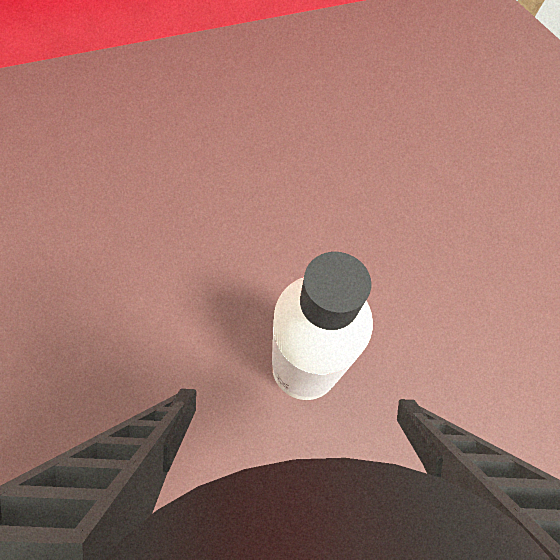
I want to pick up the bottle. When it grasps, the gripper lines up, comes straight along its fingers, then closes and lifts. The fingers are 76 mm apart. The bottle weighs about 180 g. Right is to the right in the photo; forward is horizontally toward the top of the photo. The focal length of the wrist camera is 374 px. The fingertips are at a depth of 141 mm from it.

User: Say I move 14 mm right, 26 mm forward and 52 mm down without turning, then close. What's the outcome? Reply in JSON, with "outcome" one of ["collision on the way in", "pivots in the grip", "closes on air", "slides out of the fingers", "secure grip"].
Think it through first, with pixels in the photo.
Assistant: Open fingertips: (244, 364) and (387, 371)
Their height above the table: 87 mm
Way in: clear.
The fingers overlap it by 10 mm from their tips.
They meet a corner or a slope.
That's too steep for friction to hold.
Answer: {"outcome": "slides out of the fingers"}

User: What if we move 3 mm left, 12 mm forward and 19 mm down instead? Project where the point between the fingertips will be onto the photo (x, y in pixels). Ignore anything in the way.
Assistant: (286, 381)

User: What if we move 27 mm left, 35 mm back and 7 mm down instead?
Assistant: (220, 512)

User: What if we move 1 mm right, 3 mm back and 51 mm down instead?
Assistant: (291, 427)

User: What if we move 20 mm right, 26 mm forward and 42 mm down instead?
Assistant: (329, 362)
